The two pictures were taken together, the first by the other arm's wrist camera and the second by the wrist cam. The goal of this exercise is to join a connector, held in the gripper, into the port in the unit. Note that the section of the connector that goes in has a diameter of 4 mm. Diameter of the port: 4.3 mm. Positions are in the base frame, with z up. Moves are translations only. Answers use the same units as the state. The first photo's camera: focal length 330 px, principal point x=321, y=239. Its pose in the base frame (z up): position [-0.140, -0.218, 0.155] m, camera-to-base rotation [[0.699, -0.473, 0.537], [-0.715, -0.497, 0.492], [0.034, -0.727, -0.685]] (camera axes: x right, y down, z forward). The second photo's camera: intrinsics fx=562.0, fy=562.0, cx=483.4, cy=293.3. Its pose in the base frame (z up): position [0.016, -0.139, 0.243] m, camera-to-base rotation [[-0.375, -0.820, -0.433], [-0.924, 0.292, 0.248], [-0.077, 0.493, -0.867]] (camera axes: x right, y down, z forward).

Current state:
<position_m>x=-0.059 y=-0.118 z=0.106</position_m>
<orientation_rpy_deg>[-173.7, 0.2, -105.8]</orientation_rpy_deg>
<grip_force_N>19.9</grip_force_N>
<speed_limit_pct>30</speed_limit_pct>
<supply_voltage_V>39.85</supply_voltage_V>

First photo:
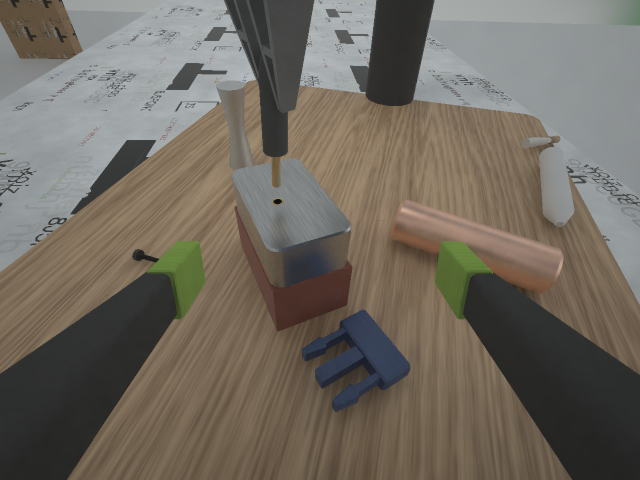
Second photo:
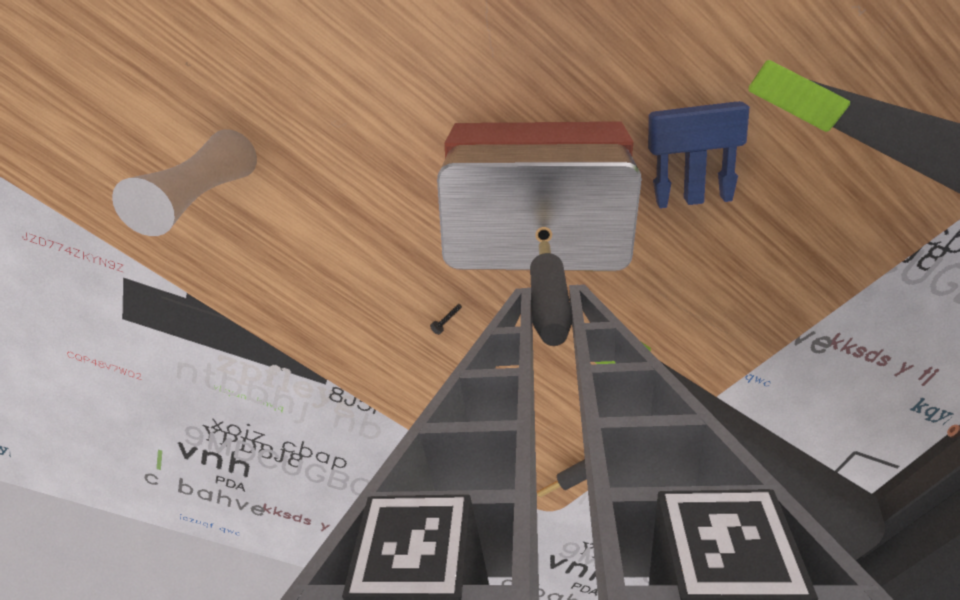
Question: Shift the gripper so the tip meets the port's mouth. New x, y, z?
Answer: x=-0.059 y=-0.118 z=0.097
